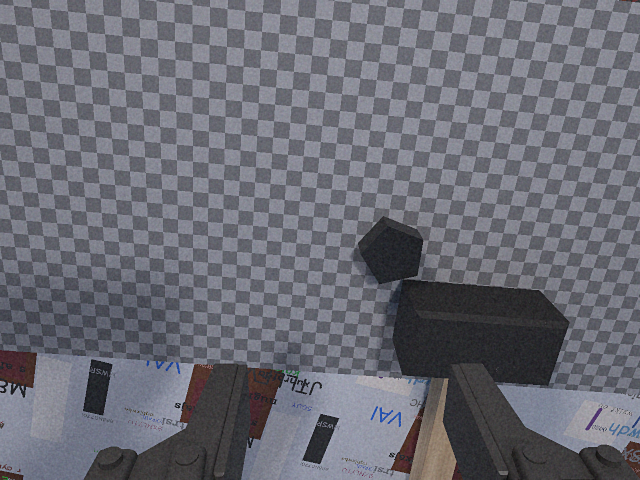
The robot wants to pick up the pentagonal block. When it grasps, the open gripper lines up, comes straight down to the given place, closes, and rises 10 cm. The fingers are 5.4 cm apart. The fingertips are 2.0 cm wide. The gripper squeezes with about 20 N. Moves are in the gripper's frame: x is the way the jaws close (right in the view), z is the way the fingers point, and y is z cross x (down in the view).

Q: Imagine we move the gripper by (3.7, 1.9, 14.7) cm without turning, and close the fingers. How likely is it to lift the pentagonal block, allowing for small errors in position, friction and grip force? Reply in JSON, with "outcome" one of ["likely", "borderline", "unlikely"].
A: {"outcome": "borderline"}

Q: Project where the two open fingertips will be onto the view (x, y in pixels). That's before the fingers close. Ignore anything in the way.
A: (346, 249) and (439, 249)

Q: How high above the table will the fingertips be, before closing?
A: 1.6 cm

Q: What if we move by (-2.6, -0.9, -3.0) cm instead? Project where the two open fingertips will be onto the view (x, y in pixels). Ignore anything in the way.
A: (102, 456) and (363, 455)

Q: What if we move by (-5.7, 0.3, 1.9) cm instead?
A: (72, 360) and (246, 360)

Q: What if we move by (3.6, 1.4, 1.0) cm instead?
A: (374, 407) and (549, 407)
